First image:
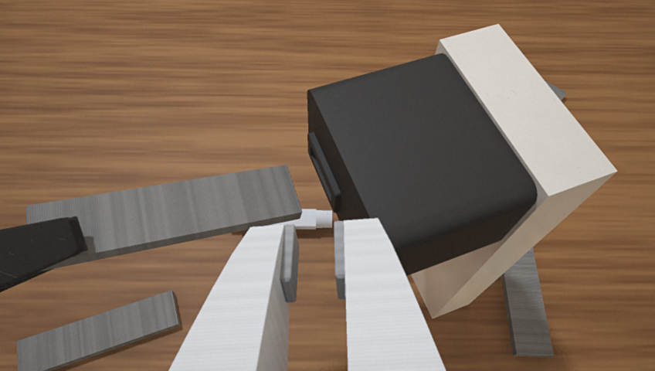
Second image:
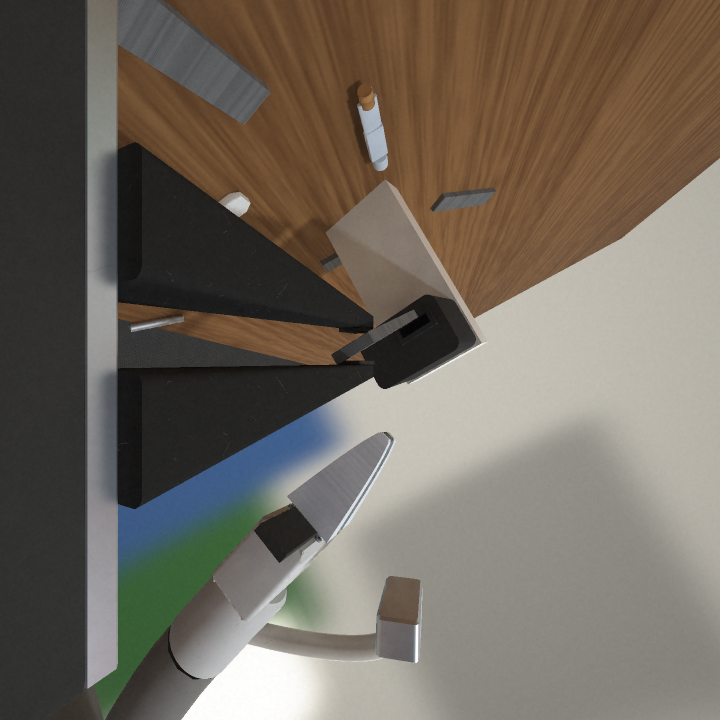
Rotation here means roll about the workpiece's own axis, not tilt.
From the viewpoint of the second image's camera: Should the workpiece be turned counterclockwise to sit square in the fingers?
no
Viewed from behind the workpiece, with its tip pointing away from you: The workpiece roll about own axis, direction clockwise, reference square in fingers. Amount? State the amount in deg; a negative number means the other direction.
-28
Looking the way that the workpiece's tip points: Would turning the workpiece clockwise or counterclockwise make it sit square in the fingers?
clockwise
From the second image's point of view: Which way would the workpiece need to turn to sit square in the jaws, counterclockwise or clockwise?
clockwise
